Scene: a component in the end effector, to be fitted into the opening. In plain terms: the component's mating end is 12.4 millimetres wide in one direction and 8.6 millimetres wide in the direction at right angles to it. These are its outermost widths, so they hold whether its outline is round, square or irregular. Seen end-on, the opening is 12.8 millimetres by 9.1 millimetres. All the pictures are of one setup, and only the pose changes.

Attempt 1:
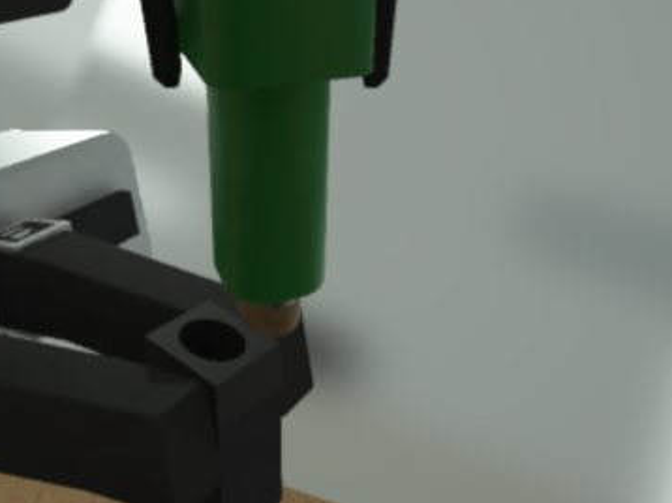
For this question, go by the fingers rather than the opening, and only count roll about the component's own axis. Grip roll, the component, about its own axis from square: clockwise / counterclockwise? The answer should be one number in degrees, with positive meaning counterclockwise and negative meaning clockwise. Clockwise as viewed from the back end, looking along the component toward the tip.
19.9
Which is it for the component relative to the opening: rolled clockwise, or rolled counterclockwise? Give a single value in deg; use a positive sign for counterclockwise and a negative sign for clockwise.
-27.3
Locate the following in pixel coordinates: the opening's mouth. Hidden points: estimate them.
(212, 339)
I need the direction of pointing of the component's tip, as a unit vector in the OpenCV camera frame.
[-0.01, 0.92, 0.39]

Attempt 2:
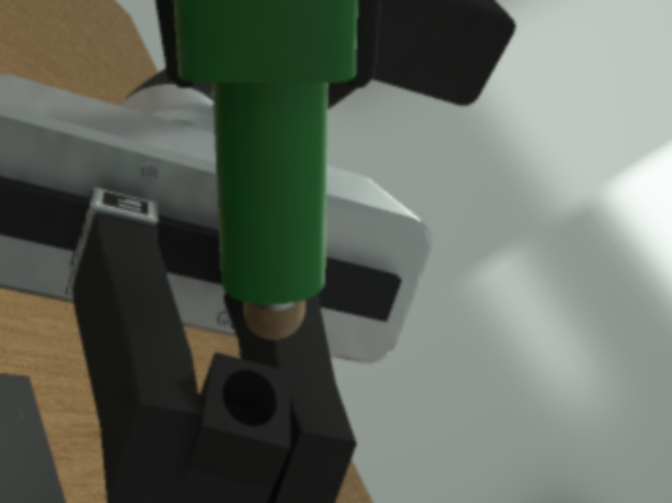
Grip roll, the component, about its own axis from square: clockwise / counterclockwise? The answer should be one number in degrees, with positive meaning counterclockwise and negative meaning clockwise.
-0.3
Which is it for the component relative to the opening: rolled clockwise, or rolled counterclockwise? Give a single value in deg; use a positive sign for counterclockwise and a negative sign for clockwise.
-0.3
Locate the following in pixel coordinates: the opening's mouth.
(249, 396)
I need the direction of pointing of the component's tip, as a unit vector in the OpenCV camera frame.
[0.00, 0.93, 0.38]

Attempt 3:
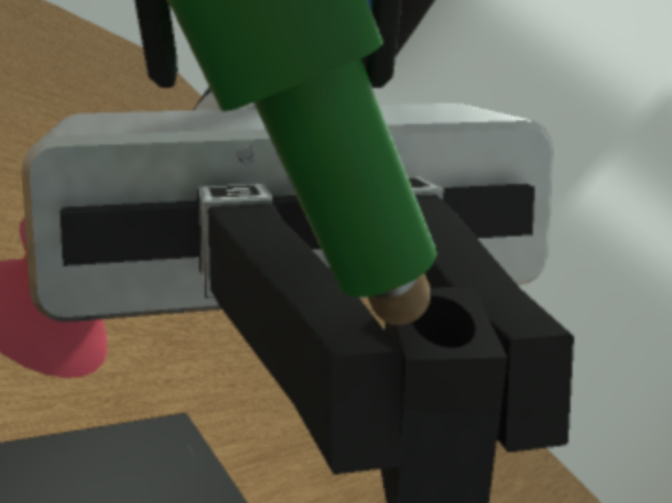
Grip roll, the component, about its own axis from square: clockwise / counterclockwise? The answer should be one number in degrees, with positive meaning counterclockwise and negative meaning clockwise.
2.3
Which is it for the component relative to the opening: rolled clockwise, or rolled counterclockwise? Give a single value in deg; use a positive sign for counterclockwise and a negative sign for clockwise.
0.2
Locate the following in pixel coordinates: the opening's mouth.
(442, 320)
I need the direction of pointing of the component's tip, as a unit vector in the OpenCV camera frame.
[0.38, 0.86, 0.34]

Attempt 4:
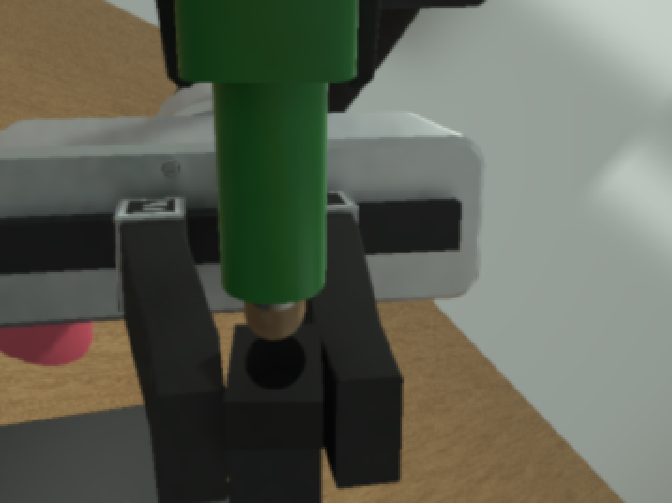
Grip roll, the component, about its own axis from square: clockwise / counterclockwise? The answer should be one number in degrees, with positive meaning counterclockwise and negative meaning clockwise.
0.0
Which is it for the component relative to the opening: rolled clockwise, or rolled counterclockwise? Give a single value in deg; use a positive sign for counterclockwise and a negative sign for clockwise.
0.0
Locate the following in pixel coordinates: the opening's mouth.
(275, 359)
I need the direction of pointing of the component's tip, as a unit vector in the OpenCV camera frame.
[0.00, 0.93, 0.38]

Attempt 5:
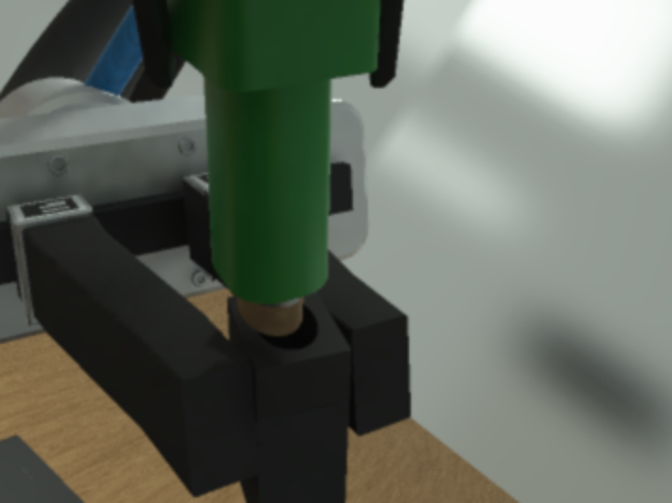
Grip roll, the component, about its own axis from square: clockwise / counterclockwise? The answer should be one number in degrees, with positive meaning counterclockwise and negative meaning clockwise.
26.5
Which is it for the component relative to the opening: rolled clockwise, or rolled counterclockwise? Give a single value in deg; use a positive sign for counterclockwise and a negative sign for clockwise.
8.5
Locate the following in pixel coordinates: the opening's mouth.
(285, 322)
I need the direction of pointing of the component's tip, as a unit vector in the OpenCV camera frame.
[-0.01, 0.92, 0.40]

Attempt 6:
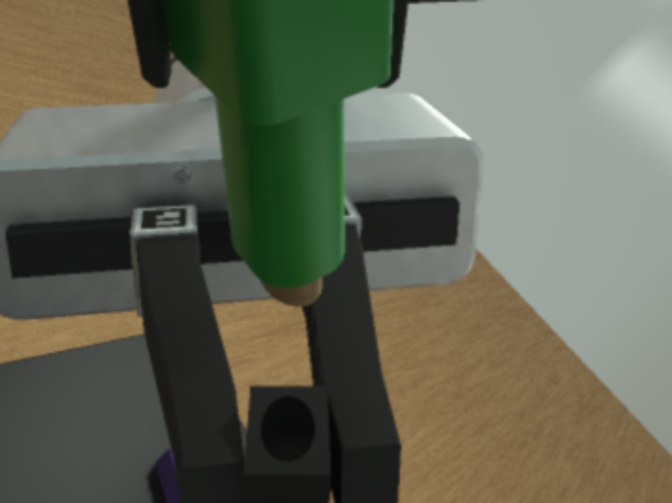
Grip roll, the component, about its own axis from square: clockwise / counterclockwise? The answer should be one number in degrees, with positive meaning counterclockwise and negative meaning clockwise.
31.9
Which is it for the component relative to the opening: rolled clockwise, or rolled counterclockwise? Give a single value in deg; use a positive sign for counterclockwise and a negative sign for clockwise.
31.8
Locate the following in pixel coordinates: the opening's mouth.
(287, 427)
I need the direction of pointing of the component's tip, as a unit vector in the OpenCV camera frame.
[0.04, 0.81, 0.58]

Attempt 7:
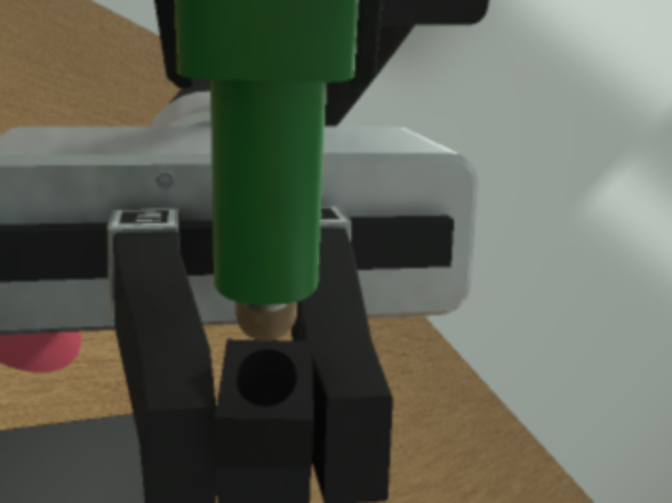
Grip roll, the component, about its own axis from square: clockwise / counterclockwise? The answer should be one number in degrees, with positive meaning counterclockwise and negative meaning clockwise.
0.0
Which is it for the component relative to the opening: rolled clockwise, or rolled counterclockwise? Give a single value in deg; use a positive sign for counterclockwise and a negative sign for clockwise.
0.0
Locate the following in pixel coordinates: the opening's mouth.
(266, 376)
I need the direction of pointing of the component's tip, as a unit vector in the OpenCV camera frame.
[-0.03, 0.93, 0.36]
